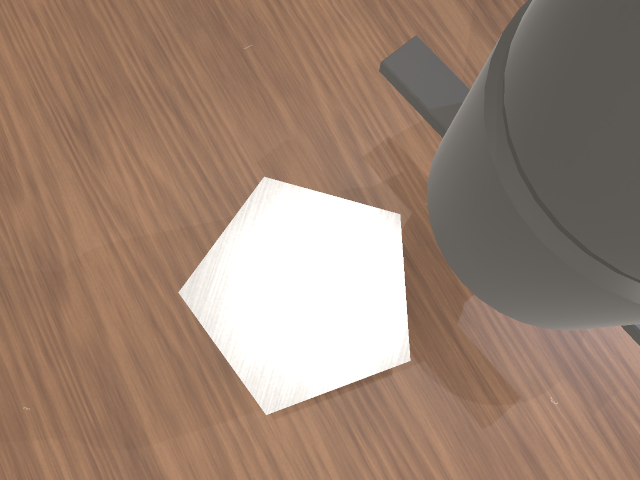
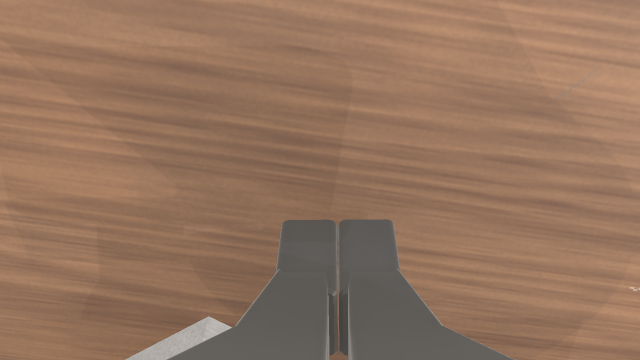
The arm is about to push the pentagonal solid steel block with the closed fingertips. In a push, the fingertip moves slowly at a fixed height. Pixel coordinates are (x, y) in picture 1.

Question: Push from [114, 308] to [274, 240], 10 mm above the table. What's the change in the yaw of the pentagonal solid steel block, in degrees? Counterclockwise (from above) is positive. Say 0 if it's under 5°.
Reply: -34
